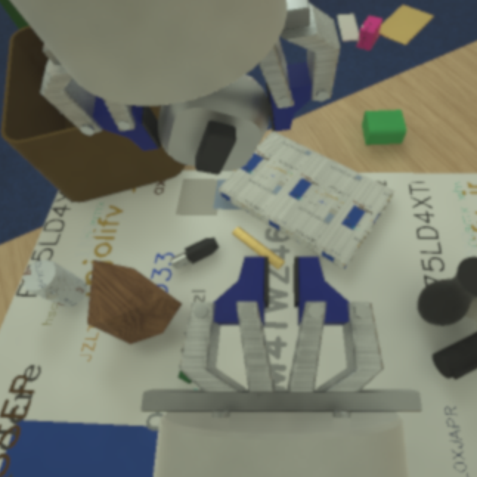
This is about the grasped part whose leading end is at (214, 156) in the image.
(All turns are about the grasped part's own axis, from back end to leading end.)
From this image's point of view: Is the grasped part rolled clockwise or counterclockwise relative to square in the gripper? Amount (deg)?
31° clockwise
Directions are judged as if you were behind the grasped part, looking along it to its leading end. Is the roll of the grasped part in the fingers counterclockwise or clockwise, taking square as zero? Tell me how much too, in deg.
31° counterclockwise
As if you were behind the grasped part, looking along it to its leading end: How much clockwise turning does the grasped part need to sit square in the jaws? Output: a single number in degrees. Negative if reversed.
31
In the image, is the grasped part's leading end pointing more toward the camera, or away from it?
toward
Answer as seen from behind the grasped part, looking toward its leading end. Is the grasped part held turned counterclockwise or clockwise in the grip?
counterclockwise
